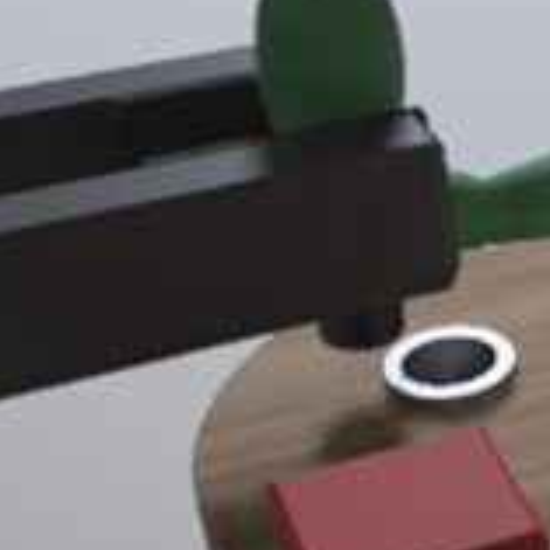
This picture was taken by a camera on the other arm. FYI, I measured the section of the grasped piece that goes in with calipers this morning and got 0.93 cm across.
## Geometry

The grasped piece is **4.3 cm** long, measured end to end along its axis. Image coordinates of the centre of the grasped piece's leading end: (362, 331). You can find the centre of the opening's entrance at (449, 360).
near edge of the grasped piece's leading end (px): (364, 352)
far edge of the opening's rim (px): (444, 336)
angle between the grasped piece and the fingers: 93°
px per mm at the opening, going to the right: 9.3
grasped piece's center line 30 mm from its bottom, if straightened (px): (322, 81)
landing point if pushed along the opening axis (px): (367, 362)
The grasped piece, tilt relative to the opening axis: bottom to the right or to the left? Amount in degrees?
left, 2°
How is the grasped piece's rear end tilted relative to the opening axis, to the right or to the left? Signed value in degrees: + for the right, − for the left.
2
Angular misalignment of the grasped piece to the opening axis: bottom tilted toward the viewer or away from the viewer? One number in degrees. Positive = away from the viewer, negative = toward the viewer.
0
